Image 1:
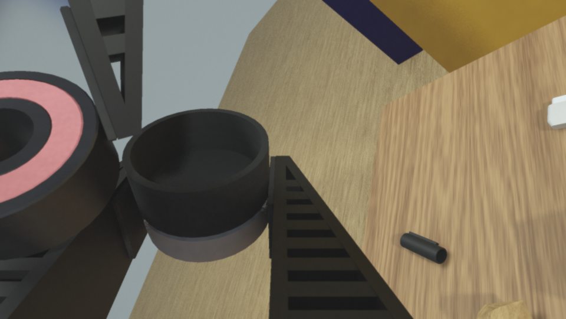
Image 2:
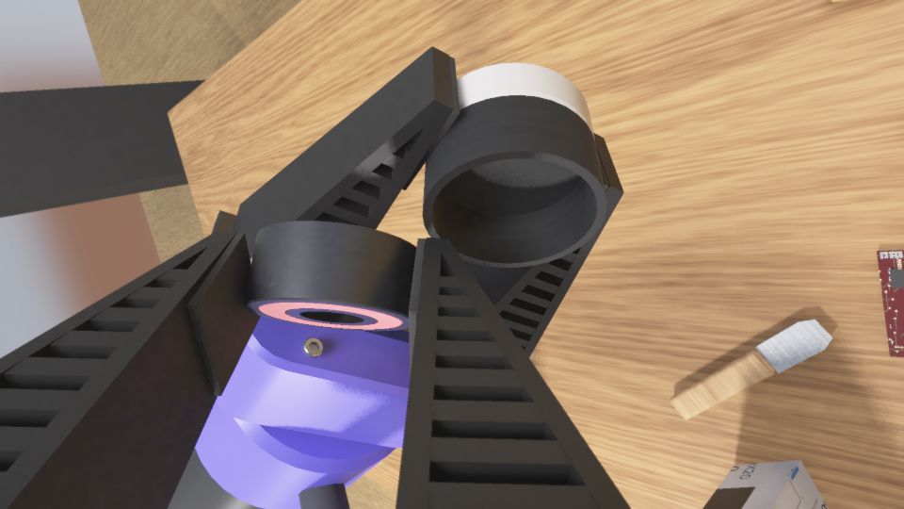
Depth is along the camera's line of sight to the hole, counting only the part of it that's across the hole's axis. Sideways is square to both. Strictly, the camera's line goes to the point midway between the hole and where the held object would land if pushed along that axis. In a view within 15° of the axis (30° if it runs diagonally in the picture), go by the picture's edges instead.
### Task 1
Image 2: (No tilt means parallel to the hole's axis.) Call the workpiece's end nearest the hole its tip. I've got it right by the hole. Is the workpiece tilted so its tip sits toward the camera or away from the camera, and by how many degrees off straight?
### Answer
Tip toward the camera, 18°
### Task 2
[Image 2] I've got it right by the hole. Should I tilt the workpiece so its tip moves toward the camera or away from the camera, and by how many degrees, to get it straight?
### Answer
Tip away from the camera, 18°
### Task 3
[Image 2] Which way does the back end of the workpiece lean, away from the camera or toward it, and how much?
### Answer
Away from the camera, 18 degrees.
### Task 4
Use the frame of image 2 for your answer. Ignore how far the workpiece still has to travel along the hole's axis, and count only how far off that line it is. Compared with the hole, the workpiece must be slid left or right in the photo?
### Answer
Right
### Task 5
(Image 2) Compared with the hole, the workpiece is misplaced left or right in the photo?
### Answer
Left
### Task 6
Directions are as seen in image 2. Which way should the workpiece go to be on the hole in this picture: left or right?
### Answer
right
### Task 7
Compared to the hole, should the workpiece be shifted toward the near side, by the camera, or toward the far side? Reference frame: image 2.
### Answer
Toward the near side, 5.3 mm.
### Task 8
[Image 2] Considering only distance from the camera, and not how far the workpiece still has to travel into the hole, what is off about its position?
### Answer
It is too far from the camera
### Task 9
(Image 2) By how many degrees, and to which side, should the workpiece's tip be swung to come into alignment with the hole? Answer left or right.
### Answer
2 degrees, left
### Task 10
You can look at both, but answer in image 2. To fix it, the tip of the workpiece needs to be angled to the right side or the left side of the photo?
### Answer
It needs to be angled to the left side.
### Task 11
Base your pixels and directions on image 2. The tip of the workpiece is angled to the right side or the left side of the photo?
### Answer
It is angled to the right side.
